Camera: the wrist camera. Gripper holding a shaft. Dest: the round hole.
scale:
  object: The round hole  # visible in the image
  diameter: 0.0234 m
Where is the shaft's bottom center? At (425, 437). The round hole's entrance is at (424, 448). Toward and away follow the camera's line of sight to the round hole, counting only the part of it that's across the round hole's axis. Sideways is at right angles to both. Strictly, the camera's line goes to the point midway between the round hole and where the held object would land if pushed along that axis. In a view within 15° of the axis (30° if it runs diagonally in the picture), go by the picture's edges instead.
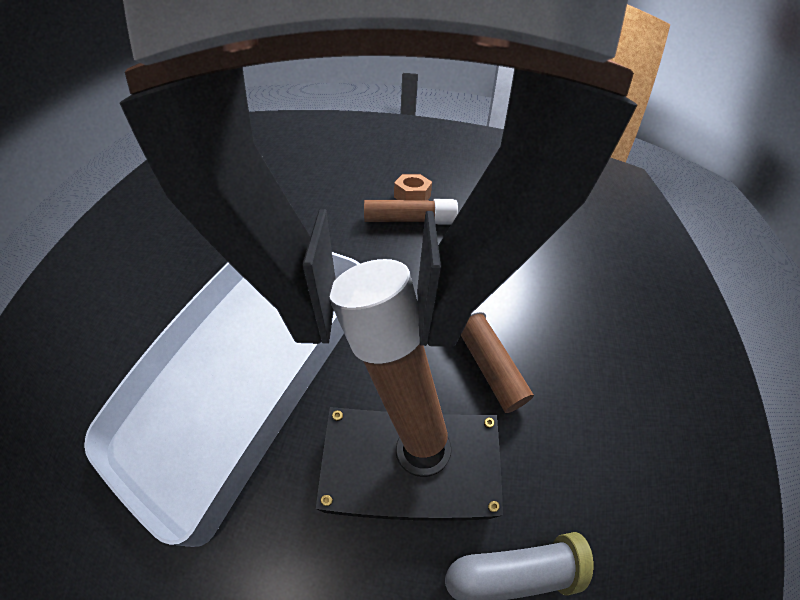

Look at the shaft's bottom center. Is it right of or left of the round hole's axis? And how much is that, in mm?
Left, 1.5 mm

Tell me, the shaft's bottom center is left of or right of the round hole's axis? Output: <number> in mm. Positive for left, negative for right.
+1.5

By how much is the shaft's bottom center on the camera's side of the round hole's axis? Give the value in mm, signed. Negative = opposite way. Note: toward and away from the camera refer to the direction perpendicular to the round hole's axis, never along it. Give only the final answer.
-0.2

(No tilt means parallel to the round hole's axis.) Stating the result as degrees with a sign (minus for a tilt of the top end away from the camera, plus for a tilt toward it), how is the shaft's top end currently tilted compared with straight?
-7°

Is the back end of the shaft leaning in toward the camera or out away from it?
away

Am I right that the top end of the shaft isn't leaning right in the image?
Yes

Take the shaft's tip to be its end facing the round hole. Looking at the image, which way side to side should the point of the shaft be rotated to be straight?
Left

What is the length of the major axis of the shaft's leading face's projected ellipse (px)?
45 px

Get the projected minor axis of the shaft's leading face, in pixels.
37 px

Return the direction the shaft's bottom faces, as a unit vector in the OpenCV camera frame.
[0.24, 0.78, 0.57]

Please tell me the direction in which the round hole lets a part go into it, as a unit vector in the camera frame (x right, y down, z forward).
[-0.04, 0.65, 0.76]

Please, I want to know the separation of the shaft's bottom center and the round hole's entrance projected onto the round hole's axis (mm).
19.0 mm

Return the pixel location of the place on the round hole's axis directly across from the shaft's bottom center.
(427, 439)

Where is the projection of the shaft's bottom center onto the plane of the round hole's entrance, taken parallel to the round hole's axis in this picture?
(421, 447)
